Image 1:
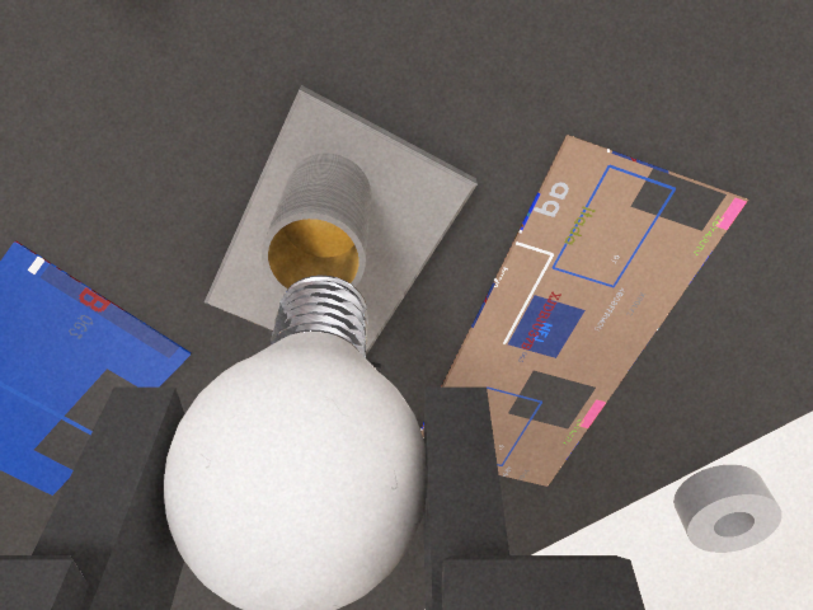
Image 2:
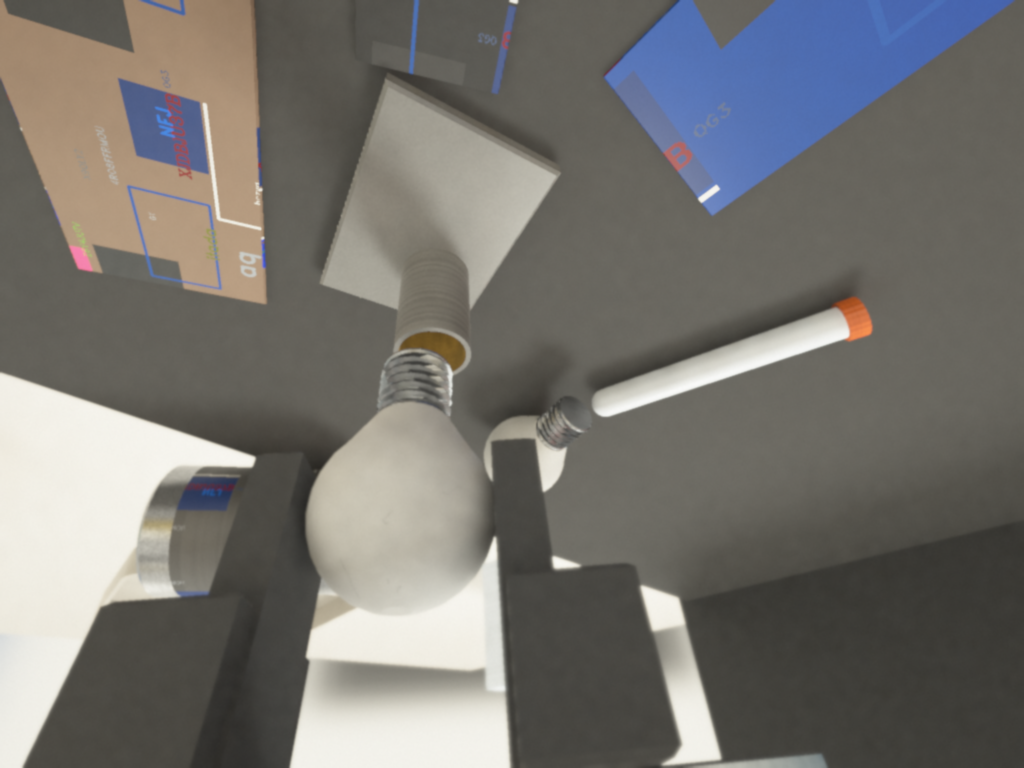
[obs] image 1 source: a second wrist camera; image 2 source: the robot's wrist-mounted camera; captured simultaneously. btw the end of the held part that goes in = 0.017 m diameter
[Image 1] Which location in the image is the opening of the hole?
(313, 259)
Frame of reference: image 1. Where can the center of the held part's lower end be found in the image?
(324, 309)
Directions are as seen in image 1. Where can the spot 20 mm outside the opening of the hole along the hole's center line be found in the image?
(300, 317)
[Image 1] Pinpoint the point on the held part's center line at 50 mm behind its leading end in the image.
(289, 552)
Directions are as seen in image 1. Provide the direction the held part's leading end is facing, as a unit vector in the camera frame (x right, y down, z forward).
[-0.02, -0.59, 0.81]
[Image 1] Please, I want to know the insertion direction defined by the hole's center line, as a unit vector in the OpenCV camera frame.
[-0.01, -0.55, 0.84]
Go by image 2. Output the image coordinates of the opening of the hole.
(432, 354)
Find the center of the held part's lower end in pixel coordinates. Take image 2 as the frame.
(417, 370)
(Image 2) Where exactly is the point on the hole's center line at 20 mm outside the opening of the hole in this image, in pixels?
(430, 416)
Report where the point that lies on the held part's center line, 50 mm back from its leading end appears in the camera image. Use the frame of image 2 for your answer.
(399, 576)
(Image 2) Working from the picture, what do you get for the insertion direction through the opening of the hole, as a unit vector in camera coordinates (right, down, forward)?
[-0.07, -0.79, 0.61]
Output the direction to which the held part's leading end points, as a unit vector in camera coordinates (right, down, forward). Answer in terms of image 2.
[-0.06, -0.76, 0.65]
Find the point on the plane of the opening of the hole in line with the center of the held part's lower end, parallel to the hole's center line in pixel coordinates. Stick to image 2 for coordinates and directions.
(419, 341)
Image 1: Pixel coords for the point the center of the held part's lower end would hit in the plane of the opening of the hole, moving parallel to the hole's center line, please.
(329, 282)
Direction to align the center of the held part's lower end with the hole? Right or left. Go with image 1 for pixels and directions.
left
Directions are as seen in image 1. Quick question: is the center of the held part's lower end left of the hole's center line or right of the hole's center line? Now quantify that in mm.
right, 3.9 mm
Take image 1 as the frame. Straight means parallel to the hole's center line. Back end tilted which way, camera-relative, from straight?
Away from the camera.
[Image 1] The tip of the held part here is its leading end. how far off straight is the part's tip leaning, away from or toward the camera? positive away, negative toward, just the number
-3°
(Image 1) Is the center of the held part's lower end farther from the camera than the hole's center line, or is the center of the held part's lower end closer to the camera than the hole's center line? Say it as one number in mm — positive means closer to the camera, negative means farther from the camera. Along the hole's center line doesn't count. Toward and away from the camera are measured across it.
-4.5
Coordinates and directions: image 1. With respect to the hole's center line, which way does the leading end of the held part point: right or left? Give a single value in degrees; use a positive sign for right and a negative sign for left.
-1
